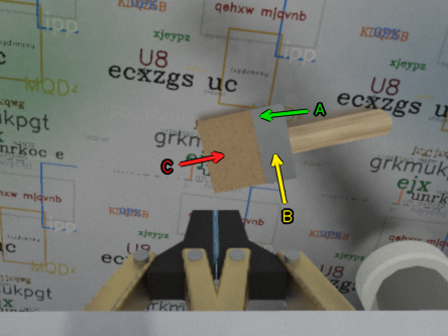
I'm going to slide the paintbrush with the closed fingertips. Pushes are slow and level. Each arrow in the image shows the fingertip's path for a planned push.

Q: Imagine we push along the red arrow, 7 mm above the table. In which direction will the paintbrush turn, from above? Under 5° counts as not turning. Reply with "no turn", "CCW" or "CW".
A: no turn
